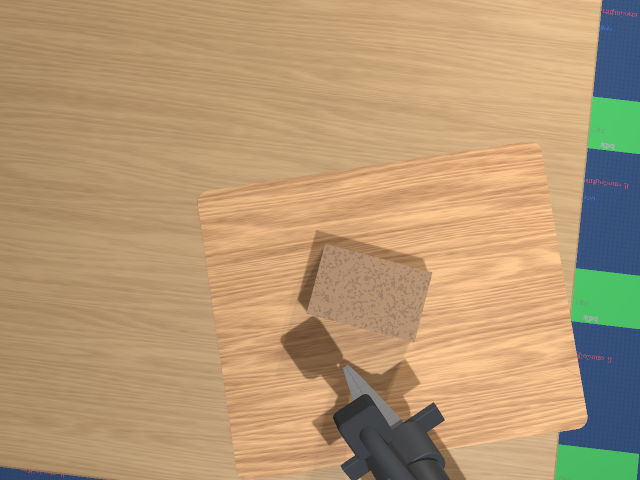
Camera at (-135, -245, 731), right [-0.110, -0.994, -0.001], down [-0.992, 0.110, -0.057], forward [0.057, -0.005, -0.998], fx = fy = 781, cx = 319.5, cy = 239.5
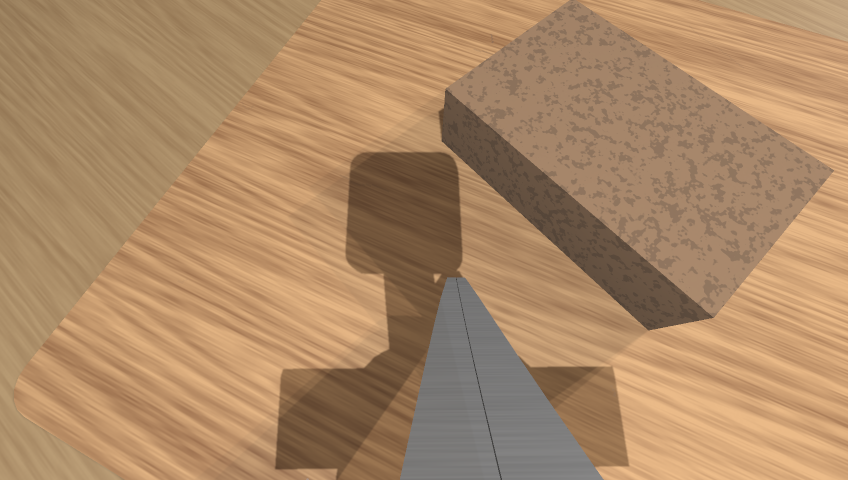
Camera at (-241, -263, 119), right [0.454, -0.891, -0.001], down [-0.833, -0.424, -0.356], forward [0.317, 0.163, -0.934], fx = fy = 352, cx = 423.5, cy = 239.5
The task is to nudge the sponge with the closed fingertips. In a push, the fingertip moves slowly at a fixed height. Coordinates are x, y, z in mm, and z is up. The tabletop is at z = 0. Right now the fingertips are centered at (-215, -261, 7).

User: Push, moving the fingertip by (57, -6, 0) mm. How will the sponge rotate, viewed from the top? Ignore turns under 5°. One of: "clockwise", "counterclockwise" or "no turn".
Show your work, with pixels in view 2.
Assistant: The push goes from (455, 293) to (534, 164).
In view 2, it goes mostly up.
The center of mass is at (608, 153). Projected to the push's height, it's at (599, 164).
The push's line passes left of the center of mass.
Pushing up, left of the center of mass, turns it clockwise.
Answer: clockwise
